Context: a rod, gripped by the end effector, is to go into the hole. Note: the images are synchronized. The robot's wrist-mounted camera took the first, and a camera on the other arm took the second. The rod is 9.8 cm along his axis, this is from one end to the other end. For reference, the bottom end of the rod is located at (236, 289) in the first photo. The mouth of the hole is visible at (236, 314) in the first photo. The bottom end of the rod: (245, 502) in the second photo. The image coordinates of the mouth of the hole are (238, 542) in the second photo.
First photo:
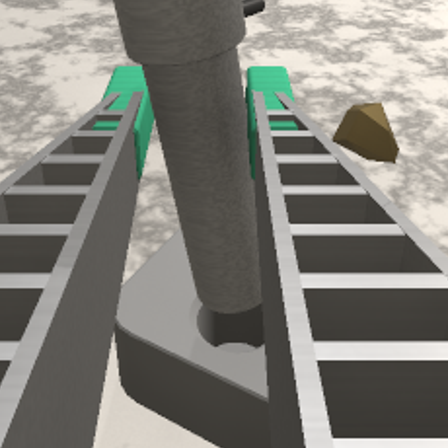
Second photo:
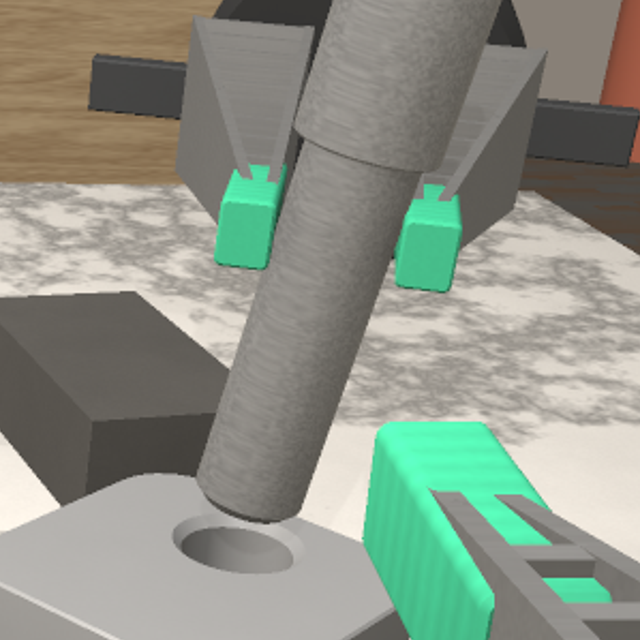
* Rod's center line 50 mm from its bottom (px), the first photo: (197, 98)
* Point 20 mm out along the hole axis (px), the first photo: (237, 248)
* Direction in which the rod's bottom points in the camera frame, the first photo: [0.16, 0.88, 0.45]
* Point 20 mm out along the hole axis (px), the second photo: (254, 434)
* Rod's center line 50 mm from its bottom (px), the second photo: (341, 220)
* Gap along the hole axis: 7.7 mm
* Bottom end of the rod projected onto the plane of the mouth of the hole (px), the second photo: (239, 543)
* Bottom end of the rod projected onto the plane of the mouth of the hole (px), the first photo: (235, 314)
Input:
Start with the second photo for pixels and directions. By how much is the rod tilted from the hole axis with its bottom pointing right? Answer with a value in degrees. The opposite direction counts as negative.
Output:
-9
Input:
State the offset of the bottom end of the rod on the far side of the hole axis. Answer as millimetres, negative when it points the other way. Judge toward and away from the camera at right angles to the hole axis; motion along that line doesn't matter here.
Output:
-0.1
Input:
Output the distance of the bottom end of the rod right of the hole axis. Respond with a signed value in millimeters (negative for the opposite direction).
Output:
+0.1
